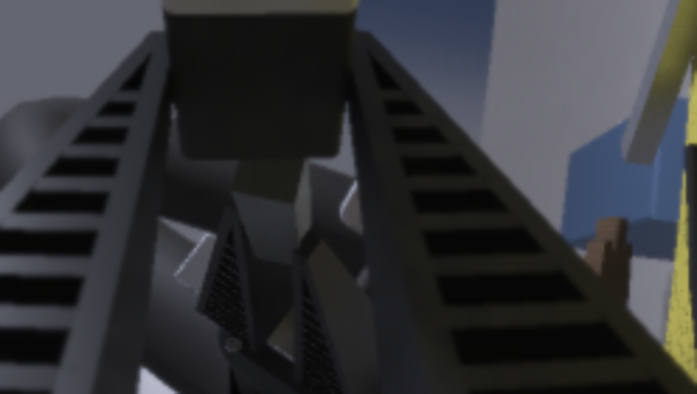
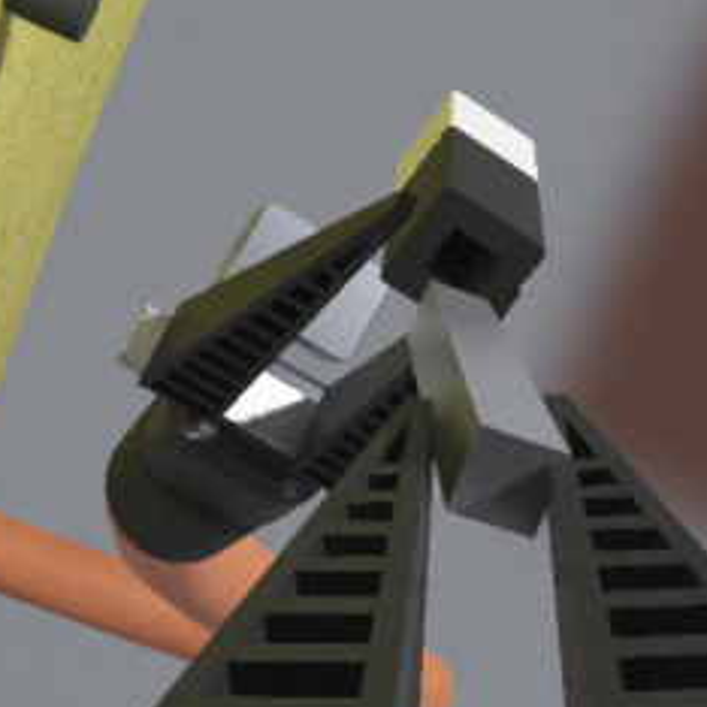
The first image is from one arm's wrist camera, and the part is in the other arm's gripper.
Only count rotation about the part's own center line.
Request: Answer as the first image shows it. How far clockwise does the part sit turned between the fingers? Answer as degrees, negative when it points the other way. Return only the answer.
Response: -23

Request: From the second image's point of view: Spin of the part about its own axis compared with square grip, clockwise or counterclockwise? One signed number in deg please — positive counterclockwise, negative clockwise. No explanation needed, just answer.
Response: -23

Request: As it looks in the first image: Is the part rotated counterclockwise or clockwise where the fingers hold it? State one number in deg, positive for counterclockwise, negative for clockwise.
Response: 23

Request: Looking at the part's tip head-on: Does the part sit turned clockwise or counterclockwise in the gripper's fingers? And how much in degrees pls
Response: counterclockwise, 23°
